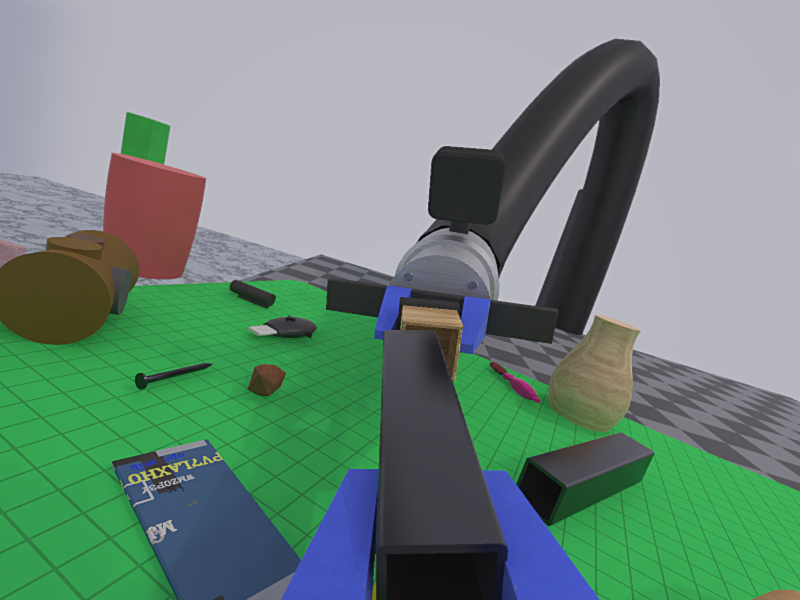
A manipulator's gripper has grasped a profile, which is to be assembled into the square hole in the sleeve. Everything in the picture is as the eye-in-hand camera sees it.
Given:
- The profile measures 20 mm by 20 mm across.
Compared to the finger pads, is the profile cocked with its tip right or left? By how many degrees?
Left, 2°
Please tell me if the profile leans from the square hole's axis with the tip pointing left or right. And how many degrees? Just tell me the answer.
Left, 2°
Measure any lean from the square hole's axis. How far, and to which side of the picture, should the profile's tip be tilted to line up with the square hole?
2° to the right
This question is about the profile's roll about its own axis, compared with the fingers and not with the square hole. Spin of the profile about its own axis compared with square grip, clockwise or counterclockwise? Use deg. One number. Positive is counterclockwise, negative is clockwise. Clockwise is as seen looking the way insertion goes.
0
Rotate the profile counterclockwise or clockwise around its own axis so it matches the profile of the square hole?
Clockwise
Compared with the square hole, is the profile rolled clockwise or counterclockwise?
Counterclockwise
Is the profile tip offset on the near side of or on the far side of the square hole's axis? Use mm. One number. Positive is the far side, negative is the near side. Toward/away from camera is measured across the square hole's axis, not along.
-0.8
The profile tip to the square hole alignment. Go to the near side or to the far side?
Far side
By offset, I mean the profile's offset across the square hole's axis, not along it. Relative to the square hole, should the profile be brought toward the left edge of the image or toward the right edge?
It should be brought toward the right edge.
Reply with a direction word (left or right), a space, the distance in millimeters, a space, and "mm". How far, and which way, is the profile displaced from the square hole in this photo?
left 7.6 mm
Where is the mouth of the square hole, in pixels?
(429, 351)
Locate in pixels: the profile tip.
(409, 354)
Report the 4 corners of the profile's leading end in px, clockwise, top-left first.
(383, 329), (436, 329), (435, 378), (383, 379)
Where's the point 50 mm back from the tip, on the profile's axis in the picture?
(419, 429)
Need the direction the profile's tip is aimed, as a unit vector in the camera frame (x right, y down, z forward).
[-0.03, -0.26, 0.96]
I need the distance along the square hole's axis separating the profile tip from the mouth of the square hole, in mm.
3.4 mm
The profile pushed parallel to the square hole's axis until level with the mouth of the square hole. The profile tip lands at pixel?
(409, 351)
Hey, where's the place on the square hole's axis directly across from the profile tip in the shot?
(430, 355)
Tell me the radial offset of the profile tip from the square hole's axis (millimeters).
7.6 mm
